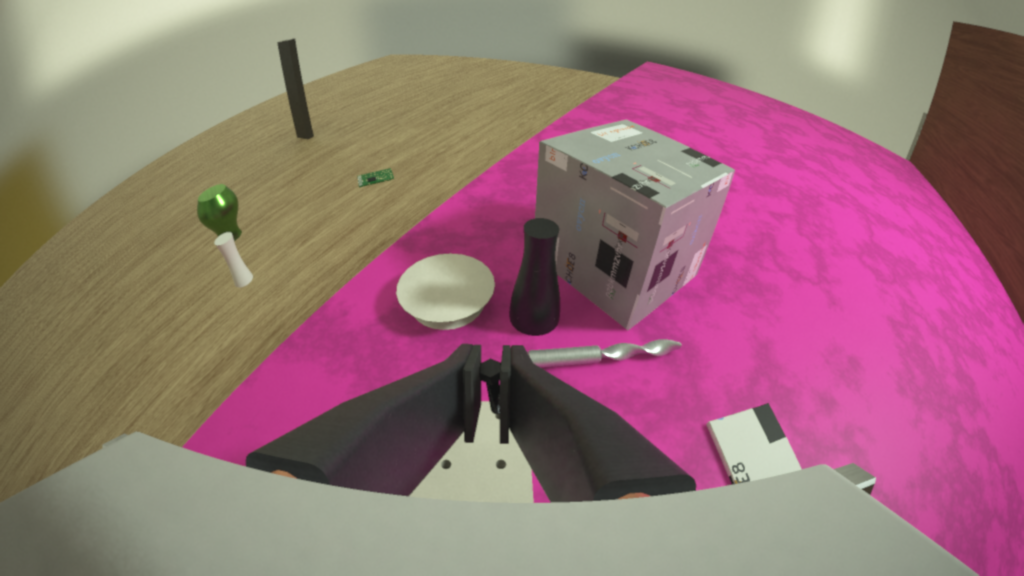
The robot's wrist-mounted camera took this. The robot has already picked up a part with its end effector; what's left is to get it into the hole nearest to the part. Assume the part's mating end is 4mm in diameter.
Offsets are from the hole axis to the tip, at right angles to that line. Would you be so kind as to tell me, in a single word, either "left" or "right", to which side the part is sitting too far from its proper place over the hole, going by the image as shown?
left

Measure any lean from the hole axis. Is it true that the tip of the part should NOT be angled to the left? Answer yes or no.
no

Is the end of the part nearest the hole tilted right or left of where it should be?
right
